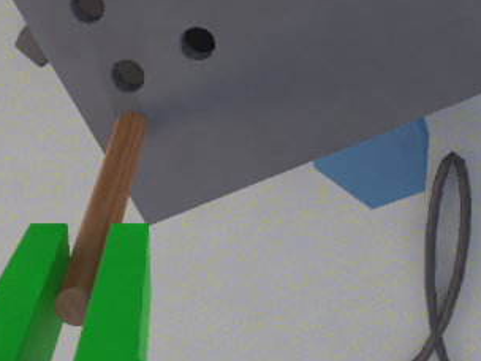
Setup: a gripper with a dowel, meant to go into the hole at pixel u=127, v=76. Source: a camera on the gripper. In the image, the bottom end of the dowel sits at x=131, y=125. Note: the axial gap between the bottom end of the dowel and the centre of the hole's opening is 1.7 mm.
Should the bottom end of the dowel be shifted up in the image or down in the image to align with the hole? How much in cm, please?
Up, 1.26 cm
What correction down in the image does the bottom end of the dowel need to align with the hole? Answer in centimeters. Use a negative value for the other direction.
-1.26
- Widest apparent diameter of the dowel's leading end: 30 px
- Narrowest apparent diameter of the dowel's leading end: 27 px
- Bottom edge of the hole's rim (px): x=128, y=92
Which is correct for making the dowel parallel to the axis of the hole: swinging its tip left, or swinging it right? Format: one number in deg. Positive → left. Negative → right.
-8
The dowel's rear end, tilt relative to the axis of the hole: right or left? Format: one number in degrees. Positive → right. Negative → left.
+8
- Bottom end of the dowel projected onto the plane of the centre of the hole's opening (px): x=133, y=122
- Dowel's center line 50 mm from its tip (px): x=94, y=248
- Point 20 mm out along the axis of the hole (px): x=103, y=111
